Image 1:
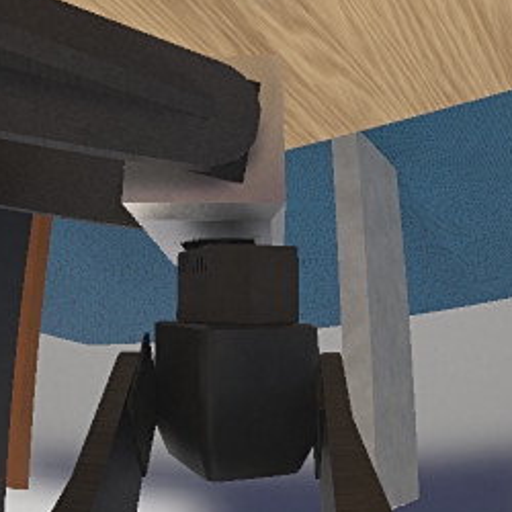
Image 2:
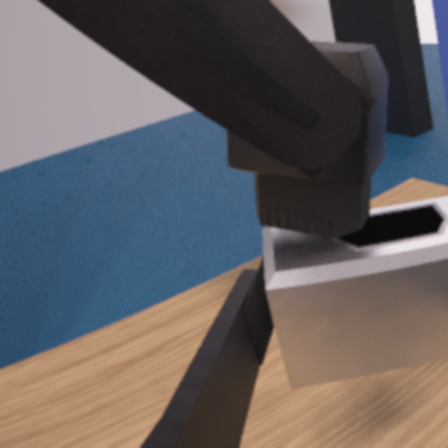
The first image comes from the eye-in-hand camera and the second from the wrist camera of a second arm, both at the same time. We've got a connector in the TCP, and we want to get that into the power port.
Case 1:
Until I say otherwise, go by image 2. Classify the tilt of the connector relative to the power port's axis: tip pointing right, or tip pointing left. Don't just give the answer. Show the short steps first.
Tip at (308, 219)
10 mm back along its center line: (308, 175)
If it were straight, that would be at (302, 175)
The difference has a component of 5.3 px right
At about 4.8 px/mm, that's 5.3 / 4.8 = 1.1 mm
Its rear end leans asin(1.1 / 10) = 6° that way, so its tip points left
Answer: Left
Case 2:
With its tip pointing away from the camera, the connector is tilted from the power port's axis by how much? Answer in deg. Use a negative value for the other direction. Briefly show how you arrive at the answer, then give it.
Tip at (308, 219)
10 mm back along its center line: (308, 175)
If it were straight, that would be at (302, 175)
The difference has a component of 0.1 px farther from the camera
At about 1.72 px/mm, that's 0.1 / 1.72 = 0.1 mm
Its rear end leans asin(0.1 / 10) = 1° that way, so its tip points closer to the camera
Answer: -1
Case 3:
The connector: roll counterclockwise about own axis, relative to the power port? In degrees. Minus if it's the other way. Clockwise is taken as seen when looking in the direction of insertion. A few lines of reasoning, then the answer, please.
Across its tip, its midline runs from (258, 210) to (362, 227)
Matched to the power port, that would run from (253, 220) to (363, 216)
So it's rolled about 26° clockwise
Answer: -26
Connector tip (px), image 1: (230, 250)
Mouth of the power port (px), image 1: (221, 251)
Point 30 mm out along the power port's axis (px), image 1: (219, 403)
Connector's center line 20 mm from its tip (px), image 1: (229, 366)
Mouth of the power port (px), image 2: (390, 226)
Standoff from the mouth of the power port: 3.2 mm
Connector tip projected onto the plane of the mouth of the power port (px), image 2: (310, 232)
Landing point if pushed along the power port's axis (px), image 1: (230, 232)
